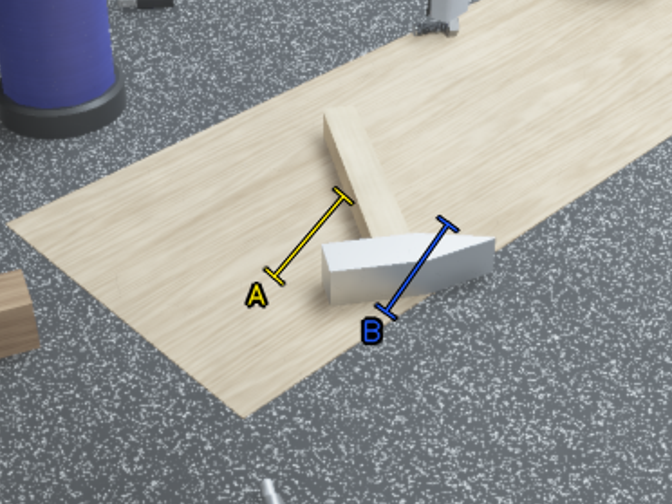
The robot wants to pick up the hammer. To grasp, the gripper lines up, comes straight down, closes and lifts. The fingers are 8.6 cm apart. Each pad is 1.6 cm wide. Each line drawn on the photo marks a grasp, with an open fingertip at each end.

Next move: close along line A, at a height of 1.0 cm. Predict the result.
A finger hits the hammer on the way in.
